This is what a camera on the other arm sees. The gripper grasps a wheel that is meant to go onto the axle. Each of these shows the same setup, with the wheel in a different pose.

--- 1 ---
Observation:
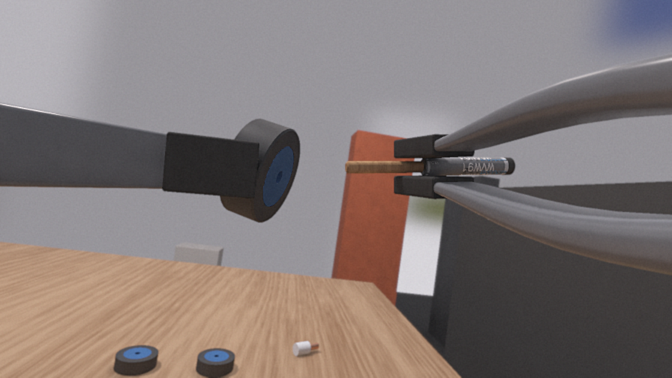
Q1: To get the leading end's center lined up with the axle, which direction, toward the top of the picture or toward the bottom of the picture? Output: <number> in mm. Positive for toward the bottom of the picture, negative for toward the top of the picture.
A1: -4.0

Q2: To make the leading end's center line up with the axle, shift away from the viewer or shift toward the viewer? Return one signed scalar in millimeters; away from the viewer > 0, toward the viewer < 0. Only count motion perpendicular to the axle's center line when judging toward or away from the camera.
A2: -6.1

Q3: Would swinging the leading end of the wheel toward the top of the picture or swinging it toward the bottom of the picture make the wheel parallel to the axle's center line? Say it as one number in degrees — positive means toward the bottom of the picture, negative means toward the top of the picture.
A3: -19

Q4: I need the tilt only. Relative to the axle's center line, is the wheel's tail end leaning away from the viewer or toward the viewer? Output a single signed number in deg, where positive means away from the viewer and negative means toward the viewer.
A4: 26
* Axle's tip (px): (345, 167)
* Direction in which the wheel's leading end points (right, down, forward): [0.92, 0.33, -0.19]

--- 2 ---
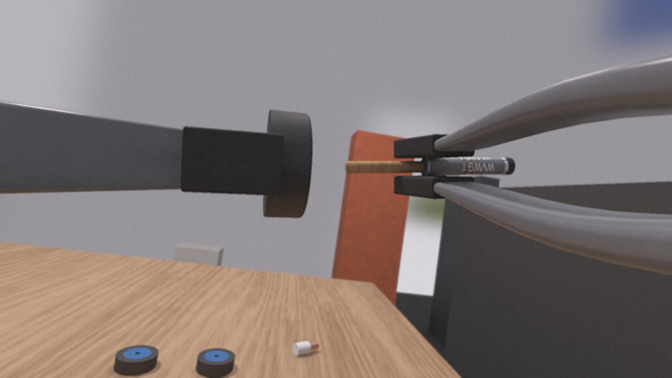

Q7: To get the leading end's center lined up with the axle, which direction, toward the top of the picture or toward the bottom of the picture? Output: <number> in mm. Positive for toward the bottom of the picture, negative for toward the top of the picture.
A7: 0.6

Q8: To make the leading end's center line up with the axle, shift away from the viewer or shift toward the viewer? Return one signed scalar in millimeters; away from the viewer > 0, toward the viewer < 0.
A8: 3.4

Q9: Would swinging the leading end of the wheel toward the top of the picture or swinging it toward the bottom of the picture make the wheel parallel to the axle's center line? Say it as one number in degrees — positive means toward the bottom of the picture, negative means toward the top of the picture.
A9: -4

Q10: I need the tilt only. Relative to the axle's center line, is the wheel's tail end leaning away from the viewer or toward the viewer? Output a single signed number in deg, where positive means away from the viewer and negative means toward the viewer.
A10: -1
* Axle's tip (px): (345, 167)
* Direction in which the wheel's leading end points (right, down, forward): [0.97, 0.05, 0.25]

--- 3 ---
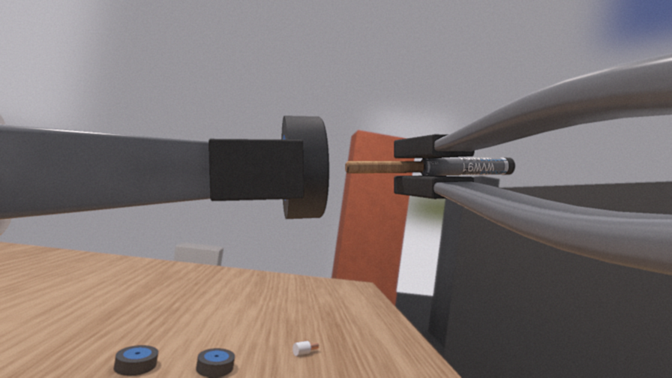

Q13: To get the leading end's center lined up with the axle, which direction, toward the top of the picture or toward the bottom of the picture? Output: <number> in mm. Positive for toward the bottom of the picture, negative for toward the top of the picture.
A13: 0.0

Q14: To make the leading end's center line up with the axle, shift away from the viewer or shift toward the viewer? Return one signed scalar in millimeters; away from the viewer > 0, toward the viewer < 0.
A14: 0.0

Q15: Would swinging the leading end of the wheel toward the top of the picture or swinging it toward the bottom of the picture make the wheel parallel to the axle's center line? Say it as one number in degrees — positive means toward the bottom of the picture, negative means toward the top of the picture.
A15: 0

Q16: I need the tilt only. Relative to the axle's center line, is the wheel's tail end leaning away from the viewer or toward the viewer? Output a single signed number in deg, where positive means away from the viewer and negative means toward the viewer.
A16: 0
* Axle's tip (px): (345, 167)
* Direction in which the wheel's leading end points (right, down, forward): [0.97, -0.02, 0.23]

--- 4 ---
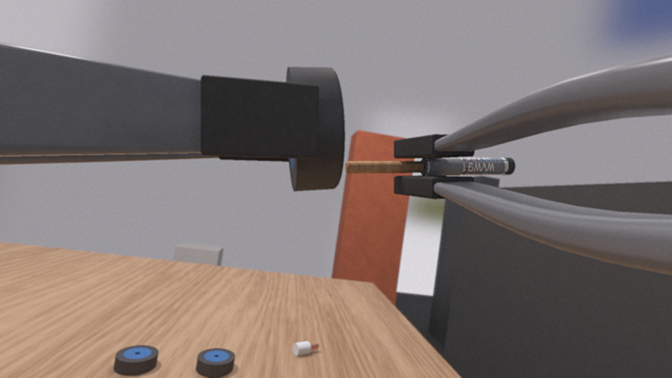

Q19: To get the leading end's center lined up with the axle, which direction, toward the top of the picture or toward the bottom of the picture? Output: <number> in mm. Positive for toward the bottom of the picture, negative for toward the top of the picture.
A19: 15.1

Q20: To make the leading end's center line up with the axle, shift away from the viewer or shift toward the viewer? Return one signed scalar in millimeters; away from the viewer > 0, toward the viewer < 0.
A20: 22.8

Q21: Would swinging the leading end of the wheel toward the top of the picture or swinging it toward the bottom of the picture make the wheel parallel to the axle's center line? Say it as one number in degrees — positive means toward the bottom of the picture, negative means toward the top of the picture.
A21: 2

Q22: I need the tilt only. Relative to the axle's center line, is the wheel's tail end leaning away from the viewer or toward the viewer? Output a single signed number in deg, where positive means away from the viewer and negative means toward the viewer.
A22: 1
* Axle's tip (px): (345, 167)
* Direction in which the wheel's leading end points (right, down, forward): [0.98, -0.06, 0.21]

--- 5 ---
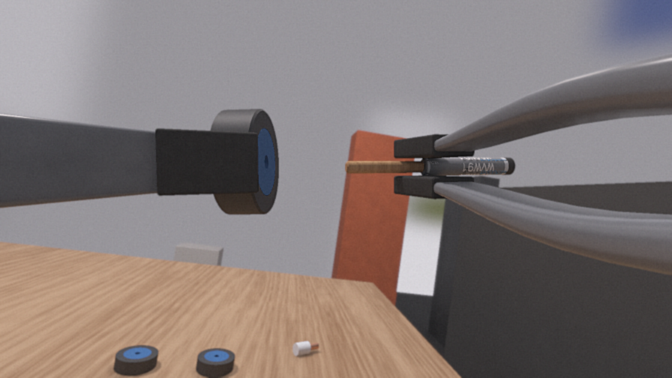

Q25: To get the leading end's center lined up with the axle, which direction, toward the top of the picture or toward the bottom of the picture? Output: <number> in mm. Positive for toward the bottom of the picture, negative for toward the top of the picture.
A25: 2.5

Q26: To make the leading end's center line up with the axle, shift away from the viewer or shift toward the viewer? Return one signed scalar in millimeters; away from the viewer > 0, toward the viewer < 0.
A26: 0.6

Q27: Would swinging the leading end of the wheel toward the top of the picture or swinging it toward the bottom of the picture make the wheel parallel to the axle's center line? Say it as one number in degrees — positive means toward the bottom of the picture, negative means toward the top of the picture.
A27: 1

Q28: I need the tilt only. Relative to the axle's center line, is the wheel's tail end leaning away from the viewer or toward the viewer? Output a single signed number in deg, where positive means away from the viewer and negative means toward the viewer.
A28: 18
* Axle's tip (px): (345, 167)
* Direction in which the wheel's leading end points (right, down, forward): [1.00, -0.01, -0.08]

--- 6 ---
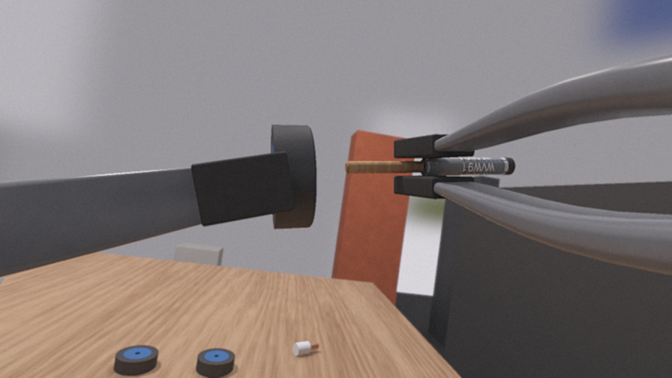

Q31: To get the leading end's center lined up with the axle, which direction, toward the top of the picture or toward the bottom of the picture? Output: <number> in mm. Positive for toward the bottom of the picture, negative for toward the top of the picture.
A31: -3.9

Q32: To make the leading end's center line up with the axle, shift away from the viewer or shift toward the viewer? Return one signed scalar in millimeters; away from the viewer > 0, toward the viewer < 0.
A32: 0.5

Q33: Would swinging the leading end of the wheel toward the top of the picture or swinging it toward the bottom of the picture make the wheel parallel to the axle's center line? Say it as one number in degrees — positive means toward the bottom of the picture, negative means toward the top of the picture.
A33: 0

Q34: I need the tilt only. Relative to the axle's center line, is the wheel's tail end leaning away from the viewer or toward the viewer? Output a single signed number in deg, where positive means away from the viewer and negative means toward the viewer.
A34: 0
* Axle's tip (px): (345, 167)
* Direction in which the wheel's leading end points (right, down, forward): [0.97, -0.02, 0.23]
